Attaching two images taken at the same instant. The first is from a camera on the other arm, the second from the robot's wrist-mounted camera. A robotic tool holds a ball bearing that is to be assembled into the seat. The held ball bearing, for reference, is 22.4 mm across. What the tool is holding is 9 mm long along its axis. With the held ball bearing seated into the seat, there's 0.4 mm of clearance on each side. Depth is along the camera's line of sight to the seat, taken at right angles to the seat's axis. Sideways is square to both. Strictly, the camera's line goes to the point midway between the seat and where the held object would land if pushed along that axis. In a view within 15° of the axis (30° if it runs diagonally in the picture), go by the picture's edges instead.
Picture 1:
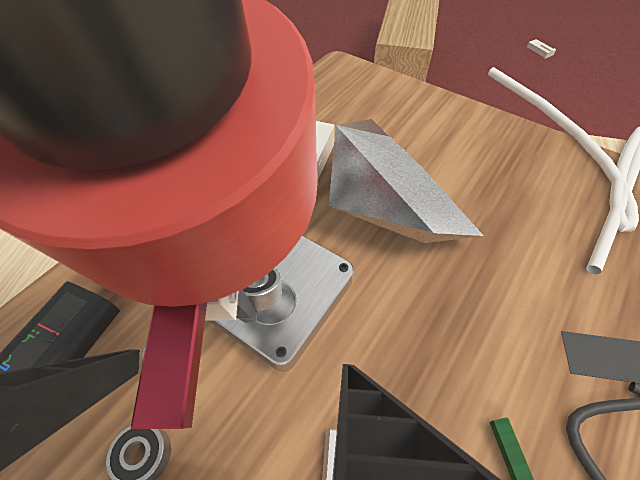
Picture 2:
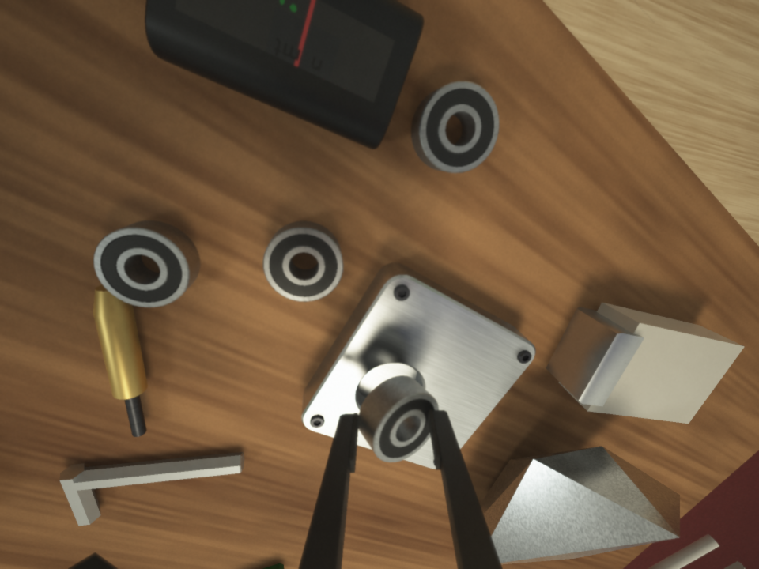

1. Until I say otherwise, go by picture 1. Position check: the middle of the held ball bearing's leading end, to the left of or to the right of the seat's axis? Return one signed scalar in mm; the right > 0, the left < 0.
-5
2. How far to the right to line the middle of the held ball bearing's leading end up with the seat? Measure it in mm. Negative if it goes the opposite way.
5
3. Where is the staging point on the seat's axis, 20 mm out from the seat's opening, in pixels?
(265,281)
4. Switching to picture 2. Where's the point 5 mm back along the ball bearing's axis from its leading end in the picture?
(399,418)
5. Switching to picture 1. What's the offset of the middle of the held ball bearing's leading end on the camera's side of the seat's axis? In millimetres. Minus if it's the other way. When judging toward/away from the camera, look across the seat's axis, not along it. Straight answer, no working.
1
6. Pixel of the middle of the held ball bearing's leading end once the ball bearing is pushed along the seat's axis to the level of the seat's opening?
(261,305)
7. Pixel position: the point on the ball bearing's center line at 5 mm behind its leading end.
(256,285)
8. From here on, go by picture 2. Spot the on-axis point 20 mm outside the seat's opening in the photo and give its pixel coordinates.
(404,440)
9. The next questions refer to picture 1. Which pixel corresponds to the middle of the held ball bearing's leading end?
(257,294)
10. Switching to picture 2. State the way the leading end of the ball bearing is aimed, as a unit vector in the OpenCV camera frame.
[-0.52, -0.31, 0.80]
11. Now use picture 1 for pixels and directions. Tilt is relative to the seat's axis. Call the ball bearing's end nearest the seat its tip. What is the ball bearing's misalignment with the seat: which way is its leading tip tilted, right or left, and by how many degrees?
Left, 7 degrees
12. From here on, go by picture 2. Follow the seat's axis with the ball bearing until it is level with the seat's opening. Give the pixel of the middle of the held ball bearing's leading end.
(383,383)
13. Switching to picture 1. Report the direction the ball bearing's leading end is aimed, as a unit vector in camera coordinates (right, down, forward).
[0.02, 0.83, 0.56]
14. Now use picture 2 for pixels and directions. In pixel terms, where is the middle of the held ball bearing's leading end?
(390,408)
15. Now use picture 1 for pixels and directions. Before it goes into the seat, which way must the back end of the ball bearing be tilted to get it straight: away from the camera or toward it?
The back end must be tilted 20° toward the camera.
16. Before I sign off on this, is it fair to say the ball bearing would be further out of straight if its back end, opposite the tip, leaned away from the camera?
Yes
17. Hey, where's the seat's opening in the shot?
(271,300)
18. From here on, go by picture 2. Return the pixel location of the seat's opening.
(390,393)
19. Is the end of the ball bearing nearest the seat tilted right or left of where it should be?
left
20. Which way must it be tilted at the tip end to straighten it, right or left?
right
